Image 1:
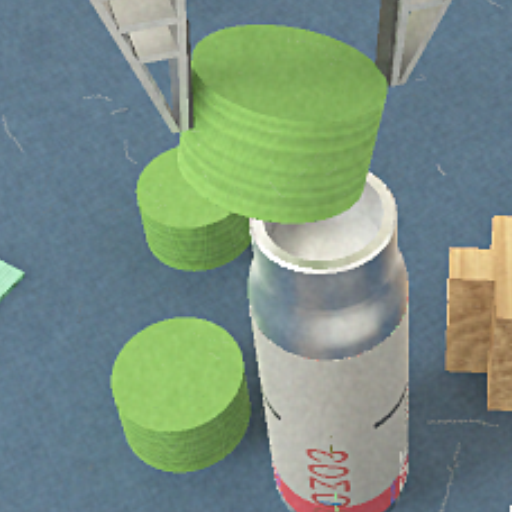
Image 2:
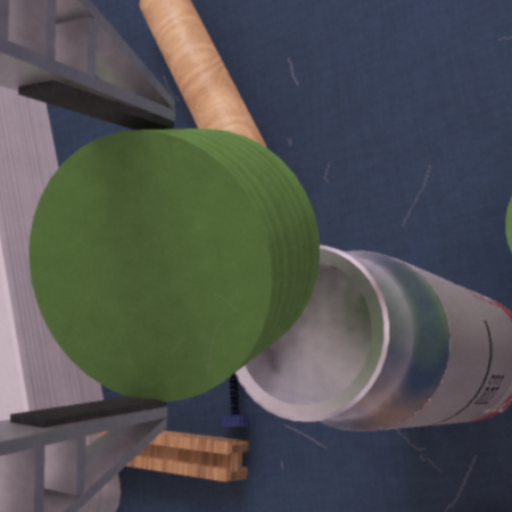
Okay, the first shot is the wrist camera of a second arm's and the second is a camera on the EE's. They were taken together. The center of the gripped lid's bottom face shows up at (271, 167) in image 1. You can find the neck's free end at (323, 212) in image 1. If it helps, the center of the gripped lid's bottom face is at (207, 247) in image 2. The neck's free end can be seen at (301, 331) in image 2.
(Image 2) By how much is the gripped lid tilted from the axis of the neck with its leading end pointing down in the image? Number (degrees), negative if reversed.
-15.4
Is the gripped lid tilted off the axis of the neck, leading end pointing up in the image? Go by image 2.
Yes
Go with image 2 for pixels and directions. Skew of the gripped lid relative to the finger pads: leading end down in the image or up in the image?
Up
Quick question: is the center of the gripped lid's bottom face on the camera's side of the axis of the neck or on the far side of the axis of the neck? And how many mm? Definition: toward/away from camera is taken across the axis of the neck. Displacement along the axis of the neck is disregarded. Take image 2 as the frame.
Far side, 8 mm
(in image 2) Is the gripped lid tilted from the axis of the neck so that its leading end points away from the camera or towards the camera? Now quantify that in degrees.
Away, 11.9°
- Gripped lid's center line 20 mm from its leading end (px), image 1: (288, 83)
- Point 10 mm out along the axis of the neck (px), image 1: (320, 182)
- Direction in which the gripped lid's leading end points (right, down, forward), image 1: [-0.18, 0.87, 0.46]
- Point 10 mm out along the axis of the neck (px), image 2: (276, 327)
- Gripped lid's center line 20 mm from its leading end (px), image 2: (151, 266)
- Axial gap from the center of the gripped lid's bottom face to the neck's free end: 26 mm
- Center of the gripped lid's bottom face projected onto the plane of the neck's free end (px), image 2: (278, 267)
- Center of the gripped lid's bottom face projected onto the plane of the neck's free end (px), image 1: (280, 247)
